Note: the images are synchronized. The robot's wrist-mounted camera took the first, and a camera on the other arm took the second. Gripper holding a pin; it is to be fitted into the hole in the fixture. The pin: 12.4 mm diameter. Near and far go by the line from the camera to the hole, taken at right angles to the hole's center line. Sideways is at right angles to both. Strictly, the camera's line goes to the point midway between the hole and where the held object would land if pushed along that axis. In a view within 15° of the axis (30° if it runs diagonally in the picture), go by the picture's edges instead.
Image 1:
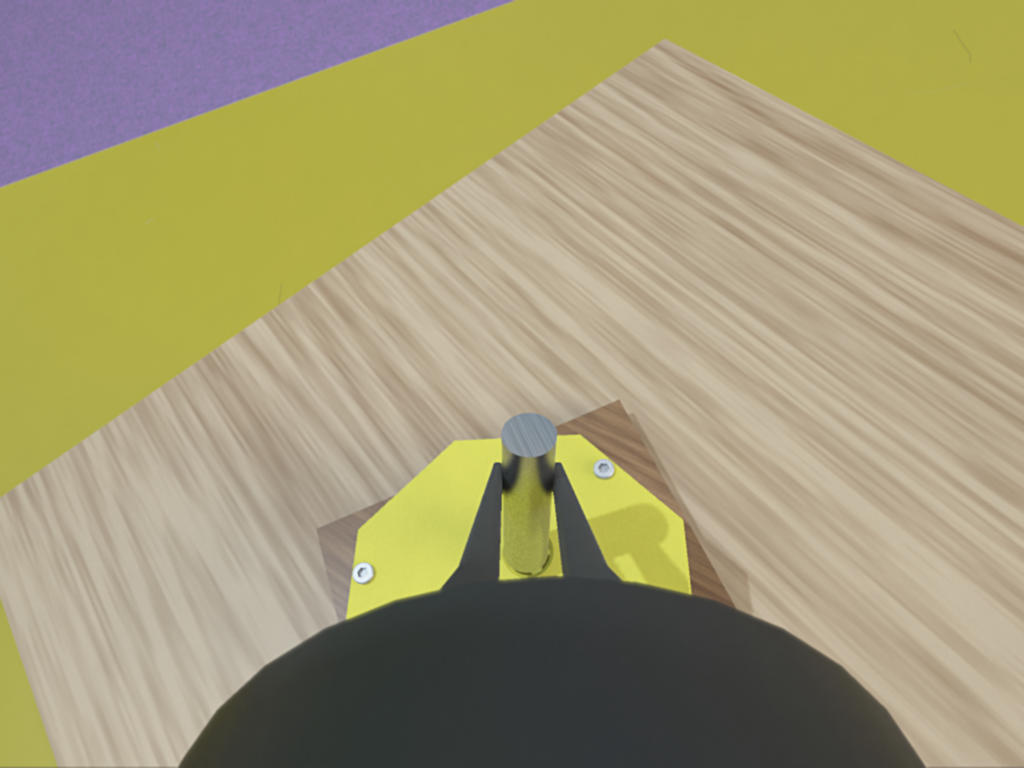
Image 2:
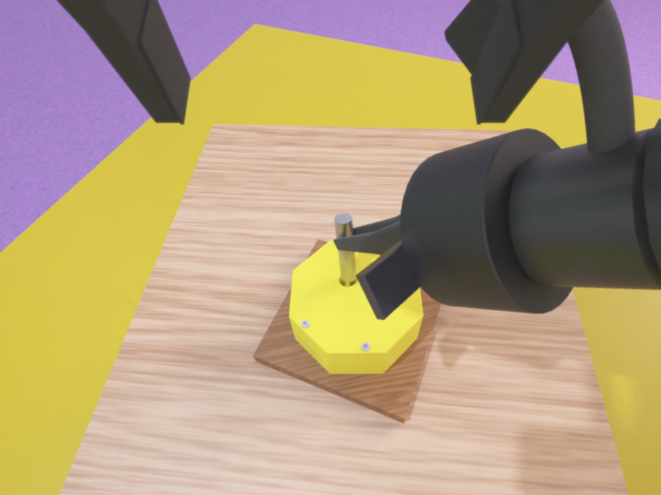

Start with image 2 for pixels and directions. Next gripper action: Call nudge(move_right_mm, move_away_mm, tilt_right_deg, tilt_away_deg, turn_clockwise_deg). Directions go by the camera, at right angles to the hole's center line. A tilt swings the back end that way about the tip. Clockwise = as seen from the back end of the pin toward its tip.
nudge(-1.1, 1.0, 3, -15, 0)
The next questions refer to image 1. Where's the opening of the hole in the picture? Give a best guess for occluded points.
[527, 551]
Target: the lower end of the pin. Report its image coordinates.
[525, 552]
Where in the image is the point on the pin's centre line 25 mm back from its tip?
[527, 504]
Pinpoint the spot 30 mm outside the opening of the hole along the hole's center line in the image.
[512, 518]
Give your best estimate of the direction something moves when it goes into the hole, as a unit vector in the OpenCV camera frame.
[0.15, 0.49, 0.86]
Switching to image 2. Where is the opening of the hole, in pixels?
[347, 278]
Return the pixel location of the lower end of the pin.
[348, 276]
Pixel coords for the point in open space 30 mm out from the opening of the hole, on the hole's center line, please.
[346, 256]
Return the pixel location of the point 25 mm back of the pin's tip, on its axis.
[346, 250]
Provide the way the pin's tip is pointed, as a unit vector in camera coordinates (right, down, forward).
[0.10, 0.78, 0.62]
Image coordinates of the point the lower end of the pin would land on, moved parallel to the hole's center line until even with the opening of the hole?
[348, 280]
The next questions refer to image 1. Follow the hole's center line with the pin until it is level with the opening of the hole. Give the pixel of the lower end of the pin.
[528, 557]
